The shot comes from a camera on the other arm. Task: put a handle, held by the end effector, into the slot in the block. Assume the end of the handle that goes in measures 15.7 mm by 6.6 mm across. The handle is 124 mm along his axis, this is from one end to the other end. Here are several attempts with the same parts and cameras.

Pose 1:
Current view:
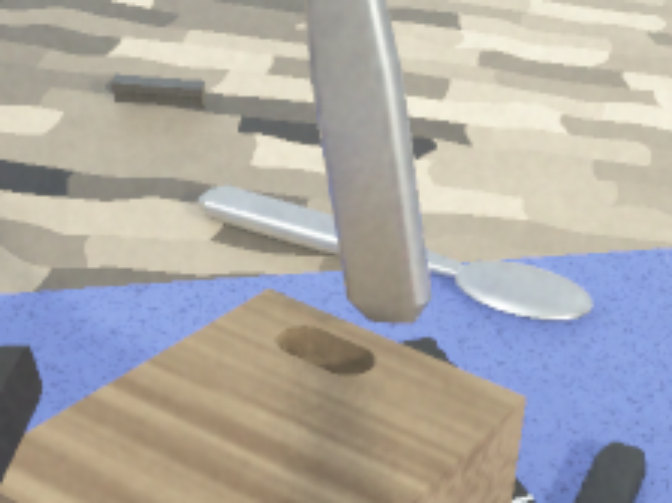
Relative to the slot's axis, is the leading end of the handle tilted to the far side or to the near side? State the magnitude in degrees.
Near side, 9 deg
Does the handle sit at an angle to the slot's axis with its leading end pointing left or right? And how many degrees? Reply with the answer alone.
Right, 11 deg
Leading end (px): [392, 318]
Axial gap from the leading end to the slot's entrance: 8.2 mm

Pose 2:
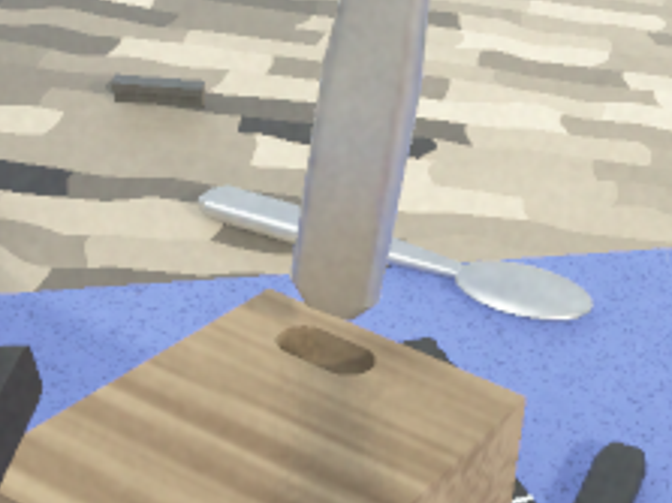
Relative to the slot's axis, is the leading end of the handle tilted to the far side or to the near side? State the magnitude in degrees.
Near side, 2 deg
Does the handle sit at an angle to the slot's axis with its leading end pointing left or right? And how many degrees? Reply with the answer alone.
Left, 7 deg
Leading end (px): [331, 308]
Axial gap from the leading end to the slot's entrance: 9.9 mm

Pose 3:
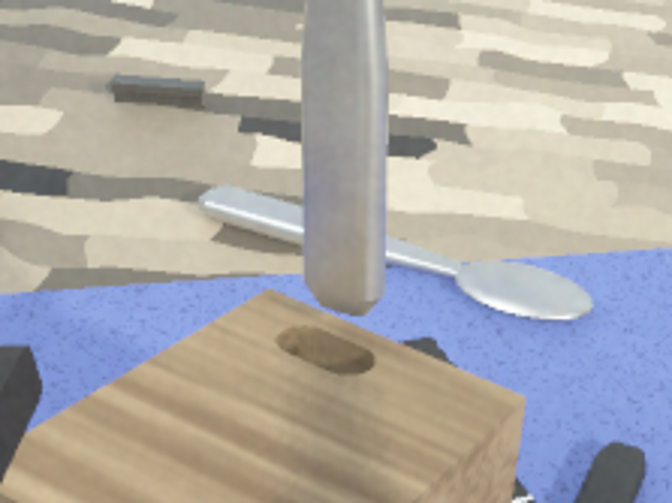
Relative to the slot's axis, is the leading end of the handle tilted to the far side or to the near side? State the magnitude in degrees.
Near side, 8 deg
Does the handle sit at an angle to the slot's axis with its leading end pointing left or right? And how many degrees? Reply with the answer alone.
Right, 2 deg
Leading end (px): [343, 307]
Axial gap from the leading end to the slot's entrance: 6.2 mm

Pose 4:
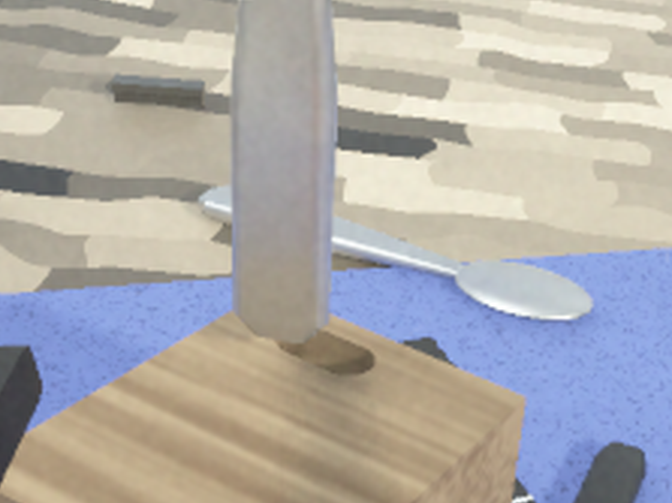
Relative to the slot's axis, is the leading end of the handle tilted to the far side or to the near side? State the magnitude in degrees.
0 deg
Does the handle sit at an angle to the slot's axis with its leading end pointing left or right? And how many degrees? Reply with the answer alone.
0 deg
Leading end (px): [280, 334]
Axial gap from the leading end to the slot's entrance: 9.0 mm

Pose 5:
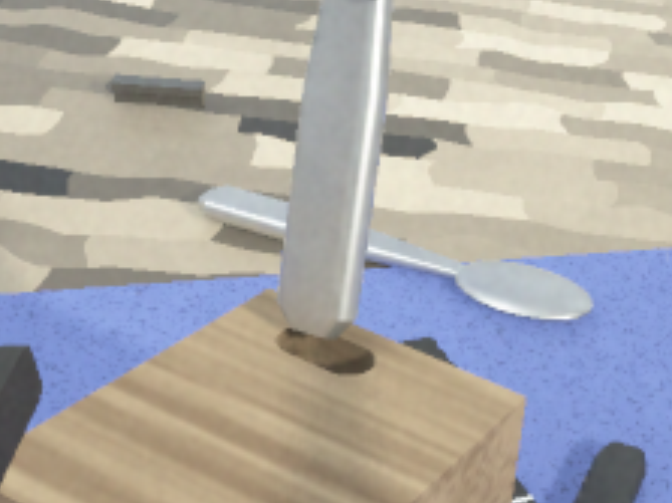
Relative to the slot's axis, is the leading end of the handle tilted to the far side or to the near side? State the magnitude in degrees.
Near side, 20 deg
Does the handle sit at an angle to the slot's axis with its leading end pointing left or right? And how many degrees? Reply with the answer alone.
Left, 6 deg
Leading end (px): [313, 332]
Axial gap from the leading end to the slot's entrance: 2.6 mm

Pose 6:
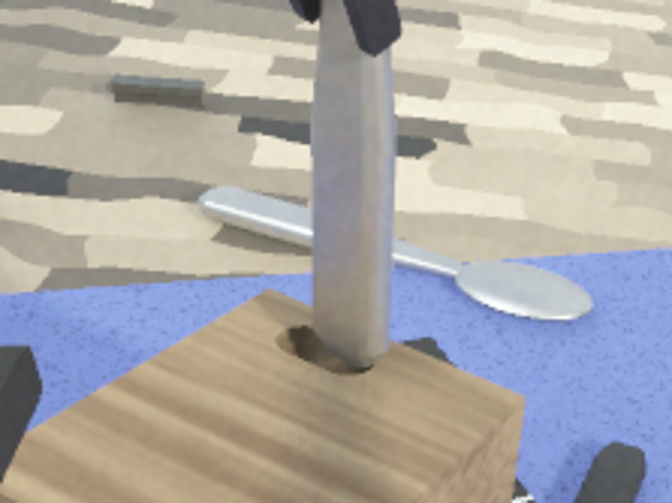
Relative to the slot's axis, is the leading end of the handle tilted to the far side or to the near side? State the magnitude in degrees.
Near side, 1 deg
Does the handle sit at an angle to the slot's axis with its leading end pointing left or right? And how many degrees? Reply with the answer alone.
Right, 1 deg
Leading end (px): [350, 355]
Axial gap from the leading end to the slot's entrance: 0.3 mm
